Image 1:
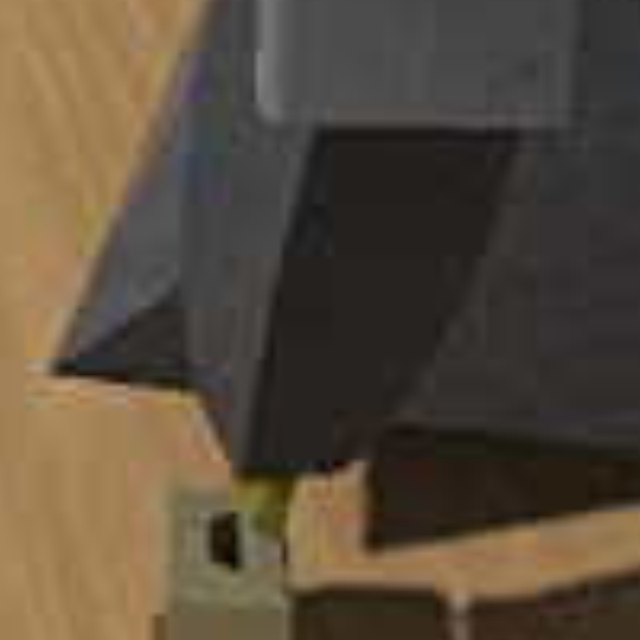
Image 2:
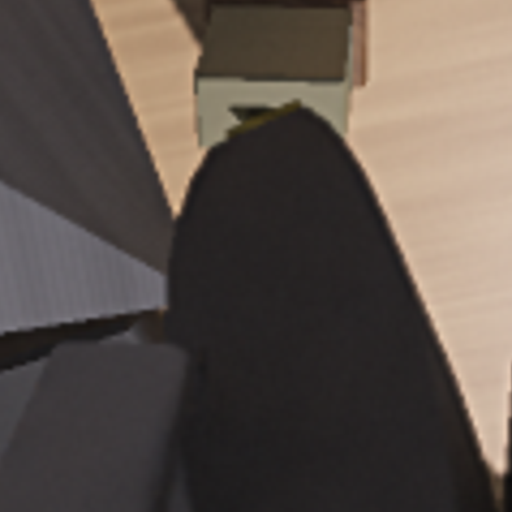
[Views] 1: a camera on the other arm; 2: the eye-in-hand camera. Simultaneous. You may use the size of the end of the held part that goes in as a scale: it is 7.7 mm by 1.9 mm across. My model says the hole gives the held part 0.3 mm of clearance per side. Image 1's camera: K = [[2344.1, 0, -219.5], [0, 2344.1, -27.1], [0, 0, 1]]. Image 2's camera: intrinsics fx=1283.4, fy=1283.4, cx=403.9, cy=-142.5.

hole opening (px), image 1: x=225, y=540
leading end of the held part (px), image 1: x=249, y=505
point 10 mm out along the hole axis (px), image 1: x=228, y=426
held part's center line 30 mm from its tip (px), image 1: x=327, y=200
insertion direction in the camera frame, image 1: [0.04, 0.94, 0.34]
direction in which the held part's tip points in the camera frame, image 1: [-0.07, 0.83, 0.56]
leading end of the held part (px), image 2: x=265, y=121
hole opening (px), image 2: x=270, y=116
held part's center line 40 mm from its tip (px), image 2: x=326, y=402
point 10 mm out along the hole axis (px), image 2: x=257, y=181
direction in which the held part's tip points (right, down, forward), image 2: [-0.20, -0.28, 0.94]
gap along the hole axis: 3.2 mm
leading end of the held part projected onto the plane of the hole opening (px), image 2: x=269, y=102
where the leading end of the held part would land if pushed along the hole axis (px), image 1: x=248, y=541

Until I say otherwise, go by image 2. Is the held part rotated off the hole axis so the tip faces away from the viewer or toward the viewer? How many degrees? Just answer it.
away, 10.7°

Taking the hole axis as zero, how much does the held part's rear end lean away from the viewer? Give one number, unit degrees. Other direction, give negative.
-10.7

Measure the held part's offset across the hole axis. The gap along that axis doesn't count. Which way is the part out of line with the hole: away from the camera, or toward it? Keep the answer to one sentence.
It is out of line toward the camera.

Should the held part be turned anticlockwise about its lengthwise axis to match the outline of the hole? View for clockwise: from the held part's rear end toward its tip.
no

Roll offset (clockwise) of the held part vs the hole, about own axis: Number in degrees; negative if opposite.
-20.7

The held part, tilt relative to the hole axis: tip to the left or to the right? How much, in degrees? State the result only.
left, 11.2°

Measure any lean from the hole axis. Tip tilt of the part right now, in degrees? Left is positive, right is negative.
+11.2°

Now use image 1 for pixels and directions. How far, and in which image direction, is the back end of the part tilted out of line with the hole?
8.8° to the right

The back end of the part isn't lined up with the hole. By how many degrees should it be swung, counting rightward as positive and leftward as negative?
-8.8°
